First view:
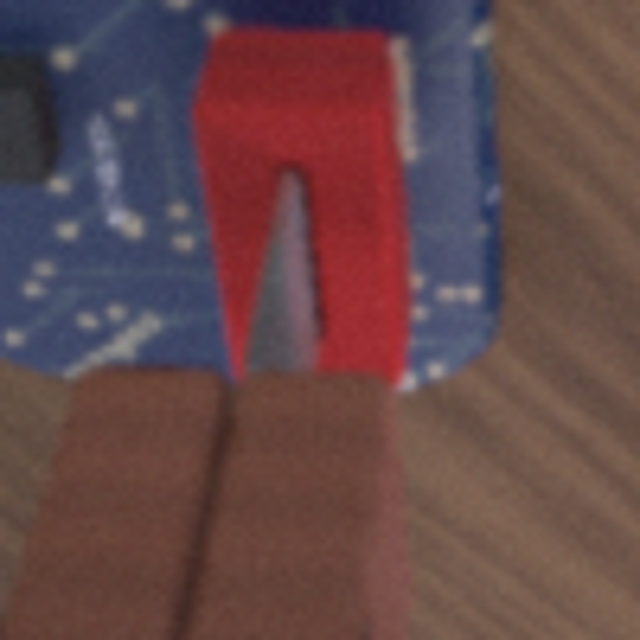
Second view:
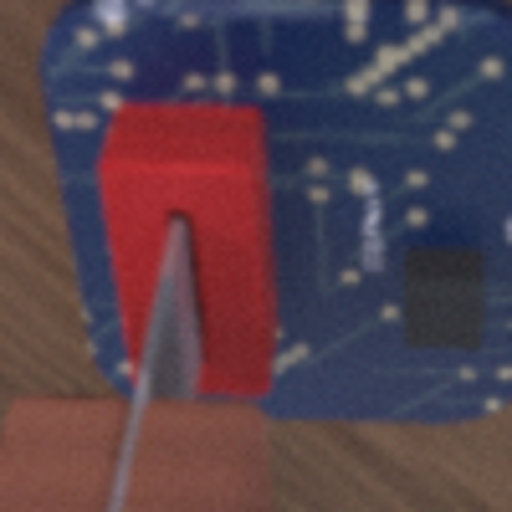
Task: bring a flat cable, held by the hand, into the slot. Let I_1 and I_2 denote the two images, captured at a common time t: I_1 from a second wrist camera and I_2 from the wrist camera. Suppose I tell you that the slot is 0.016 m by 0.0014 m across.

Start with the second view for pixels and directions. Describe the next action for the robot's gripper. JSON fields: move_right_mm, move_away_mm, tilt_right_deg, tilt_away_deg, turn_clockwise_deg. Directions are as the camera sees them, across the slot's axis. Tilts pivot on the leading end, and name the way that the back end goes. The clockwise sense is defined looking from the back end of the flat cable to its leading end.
{"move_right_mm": 0.0, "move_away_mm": 0.0, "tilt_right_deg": 0, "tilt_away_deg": 0, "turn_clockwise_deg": 0}
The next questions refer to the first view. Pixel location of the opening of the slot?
(301, 259)
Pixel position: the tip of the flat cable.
(301, 262)
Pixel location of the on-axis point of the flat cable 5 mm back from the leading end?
(283, 354)
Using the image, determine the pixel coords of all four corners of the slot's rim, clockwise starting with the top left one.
(277, 166), (303, 167), (324, 346), (300, 345)
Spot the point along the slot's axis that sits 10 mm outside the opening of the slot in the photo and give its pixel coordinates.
(264, 453)
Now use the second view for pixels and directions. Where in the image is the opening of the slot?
(187, 290)
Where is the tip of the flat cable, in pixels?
(187, 292)
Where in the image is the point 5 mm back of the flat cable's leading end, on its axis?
(172, 365)
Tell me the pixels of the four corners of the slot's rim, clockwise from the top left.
(168, 213), (188, 214), (206, 361), (186, 360)
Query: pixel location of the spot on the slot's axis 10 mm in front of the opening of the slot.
(157, 444)
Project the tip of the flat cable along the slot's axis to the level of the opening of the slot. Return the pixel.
(187, 290)
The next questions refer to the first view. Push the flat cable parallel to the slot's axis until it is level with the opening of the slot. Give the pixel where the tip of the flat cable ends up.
(301, 259)
